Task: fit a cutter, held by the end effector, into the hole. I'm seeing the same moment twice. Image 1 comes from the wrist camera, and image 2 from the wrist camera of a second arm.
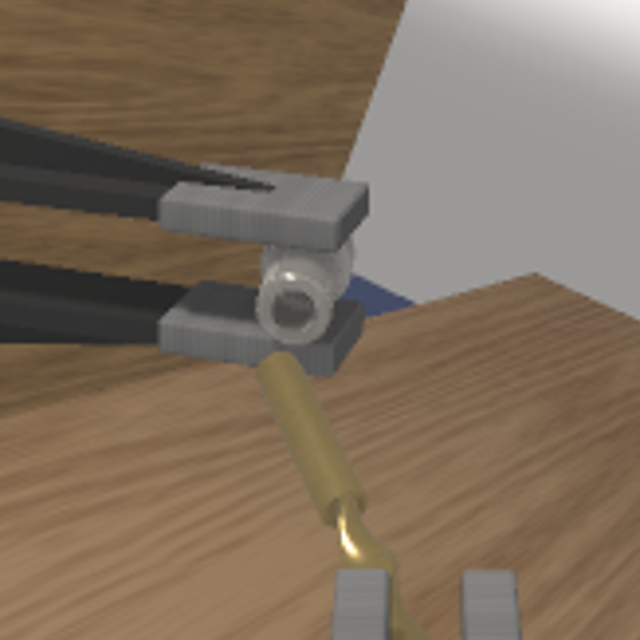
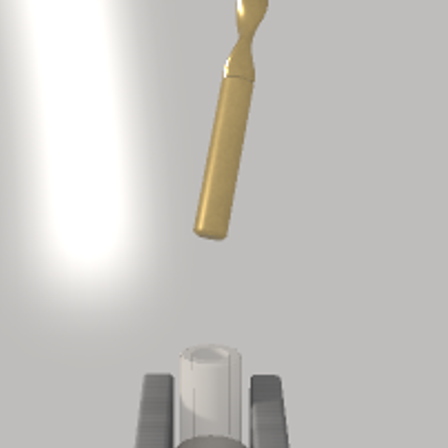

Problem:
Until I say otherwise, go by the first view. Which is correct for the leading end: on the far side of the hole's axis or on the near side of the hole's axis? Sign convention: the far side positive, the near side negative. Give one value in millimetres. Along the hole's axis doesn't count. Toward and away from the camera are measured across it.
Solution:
0.0

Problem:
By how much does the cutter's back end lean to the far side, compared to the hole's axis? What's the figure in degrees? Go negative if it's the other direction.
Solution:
6.0

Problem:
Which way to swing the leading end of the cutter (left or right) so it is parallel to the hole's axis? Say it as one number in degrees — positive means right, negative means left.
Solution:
24.5

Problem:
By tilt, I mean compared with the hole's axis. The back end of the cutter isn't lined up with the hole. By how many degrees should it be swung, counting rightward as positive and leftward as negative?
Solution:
-24.5°
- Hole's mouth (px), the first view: (293, 311)
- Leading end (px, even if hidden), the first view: (276, 368)
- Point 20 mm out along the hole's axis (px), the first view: (275, 371)
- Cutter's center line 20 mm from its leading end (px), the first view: (325, 469)
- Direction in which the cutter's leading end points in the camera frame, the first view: [-0.28, -0.42, 0.86]
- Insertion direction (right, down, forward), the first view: [0.10, -0.24, 0.97]
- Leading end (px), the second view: (209, 237)
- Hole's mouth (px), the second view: (210, 353)
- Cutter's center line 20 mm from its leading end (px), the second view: (230, 119)
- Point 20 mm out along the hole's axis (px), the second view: (209, 232)
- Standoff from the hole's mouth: 19.2 mm
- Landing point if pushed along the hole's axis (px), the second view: (210, 353)
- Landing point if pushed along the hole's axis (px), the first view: (293, 310)
